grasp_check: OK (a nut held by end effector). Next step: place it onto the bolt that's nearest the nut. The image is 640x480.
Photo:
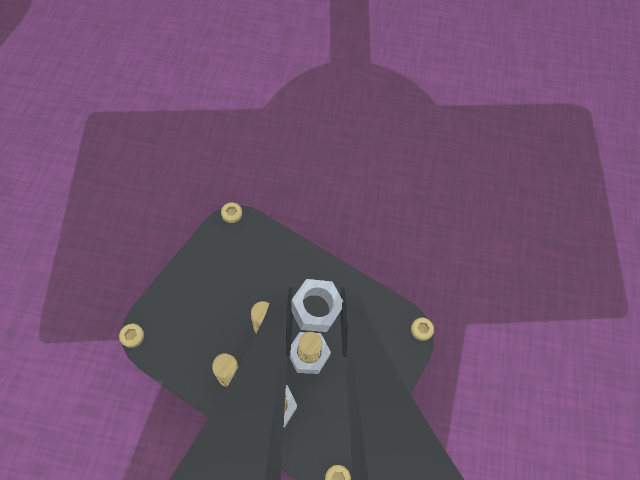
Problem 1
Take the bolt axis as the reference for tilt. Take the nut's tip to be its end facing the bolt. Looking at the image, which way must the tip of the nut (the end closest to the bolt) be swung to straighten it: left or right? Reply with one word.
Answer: right

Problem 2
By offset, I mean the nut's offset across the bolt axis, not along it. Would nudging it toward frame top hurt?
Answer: Yes

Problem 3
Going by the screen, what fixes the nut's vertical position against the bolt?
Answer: Bring it lower

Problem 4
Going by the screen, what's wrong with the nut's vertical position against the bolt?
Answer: It's high
